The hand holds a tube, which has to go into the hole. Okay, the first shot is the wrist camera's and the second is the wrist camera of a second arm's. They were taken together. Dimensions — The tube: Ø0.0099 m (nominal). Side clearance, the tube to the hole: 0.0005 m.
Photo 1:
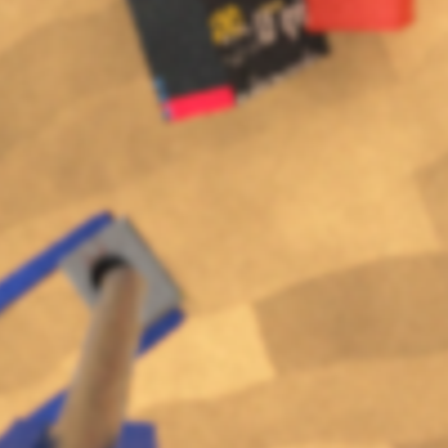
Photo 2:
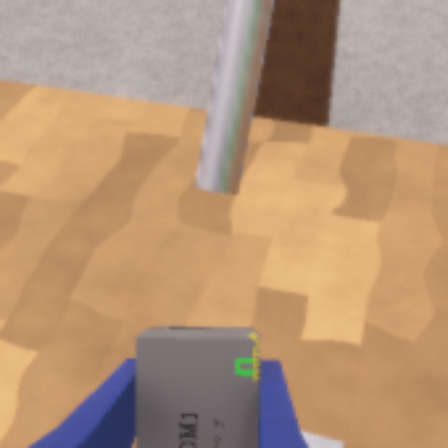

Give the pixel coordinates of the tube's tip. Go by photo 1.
(124, 289)

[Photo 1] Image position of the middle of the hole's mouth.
(111, 275)

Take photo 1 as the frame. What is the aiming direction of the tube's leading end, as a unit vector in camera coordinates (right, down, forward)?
[0.01, -0.27, 0.96]

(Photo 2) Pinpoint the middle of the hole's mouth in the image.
(189, 328)

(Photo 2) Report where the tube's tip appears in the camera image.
(216, 190)

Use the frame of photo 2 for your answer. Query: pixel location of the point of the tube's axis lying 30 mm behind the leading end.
(241, 48)

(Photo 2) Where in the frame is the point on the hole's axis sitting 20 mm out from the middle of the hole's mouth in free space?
(190, 237)

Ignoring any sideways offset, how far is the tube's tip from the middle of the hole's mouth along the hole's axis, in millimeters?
30.4 mm

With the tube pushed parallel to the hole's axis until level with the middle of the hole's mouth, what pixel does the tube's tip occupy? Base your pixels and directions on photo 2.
(215, 328)

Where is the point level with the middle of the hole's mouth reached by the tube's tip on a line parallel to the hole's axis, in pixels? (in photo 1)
(124, 294)

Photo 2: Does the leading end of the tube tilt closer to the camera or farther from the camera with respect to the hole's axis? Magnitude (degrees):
Farther, 12°

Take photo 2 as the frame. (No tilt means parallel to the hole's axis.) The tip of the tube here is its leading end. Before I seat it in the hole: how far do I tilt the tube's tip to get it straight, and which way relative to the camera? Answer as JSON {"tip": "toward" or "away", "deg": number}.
{"tip": "toward", "deg": 12}

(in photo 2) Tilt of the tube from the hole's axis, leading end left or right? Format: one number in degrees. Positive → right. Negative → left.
-9

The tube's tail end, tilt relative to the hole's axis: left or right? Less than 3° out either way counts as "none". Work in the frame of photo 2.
Right

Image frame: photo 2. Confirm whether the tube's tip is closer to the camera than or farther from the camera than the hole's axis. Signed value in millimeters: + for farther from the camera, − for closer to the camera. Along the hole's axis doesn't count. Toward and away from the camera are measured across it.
-0.5
